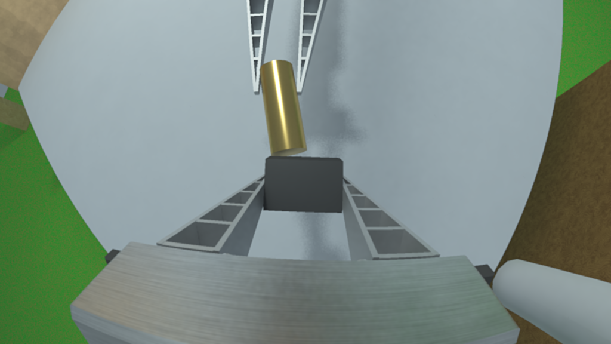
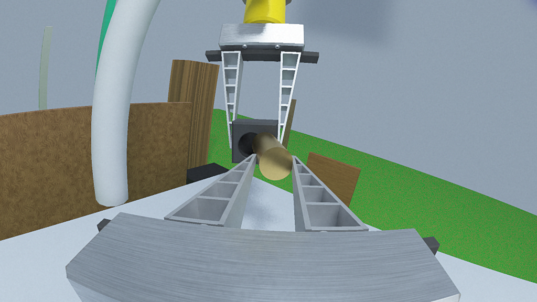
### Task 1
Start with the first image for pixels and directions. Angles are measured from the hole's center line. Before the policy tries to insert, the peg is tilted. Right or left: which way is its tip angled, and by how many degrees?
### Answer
Right, 11 degrees
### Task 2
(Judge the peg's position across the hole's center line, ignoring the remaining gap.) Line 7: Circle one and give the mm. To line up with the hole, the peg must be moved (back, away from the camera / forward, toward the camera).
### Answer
Back, away from the camera, 2 mm
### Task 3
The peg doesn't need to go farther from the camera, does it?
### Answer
Yes, it does.
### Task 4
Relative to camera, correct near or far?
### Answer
Far
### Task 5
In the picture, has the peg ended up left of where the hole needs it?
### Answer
Yes
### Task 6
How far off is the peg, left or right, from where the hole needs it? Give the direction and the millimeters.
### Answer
13 mm left
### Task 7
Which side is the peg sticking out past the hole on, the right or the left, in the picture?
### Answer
left
